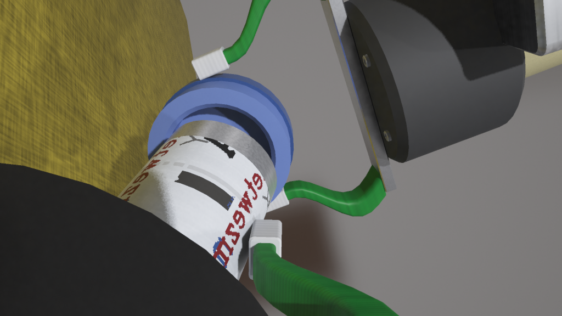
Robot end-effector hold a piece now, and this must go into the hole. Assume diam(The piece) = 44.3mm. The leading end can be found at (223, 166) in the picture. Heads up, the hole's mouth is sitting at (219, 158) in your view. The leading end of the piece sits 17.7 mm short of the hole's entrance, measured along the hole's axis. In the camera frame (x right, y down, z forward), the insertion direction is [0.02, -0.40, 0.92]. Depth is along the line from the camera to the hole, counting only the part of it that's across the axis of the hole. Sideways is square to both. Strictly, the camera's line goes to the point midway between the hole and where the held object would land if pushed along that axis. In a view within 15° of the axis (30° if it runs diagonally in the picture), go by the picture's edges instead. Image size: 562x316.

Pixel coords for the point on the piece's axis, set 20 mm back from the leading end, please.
(200, 202)
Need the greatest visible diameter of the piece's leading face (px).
105
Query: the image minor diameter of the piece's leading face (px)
71
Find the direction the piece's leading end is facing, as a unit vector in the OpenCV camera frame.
[0.27, -0.61, 0.74]
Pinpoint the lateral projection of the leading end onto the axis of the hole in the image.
(211, 176)
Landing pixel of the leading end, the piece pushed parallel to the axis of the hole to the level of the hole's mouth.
(229, 149)
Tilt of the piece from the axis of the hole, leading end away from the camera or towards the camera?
towards
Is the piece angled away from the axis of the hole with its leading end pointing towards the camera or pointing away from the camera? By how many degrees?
20° towards
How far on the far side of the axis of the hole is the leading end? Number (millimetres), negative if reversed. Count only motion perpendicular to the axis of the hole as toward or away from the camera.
-6
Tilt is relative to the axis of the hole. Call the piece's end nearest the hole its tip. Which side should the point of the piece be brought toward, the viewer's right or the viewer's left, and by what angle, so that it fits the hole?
The viewer's left, 7°
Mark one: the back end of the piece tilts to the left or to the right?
left
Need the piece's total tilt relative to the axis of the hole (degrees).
22
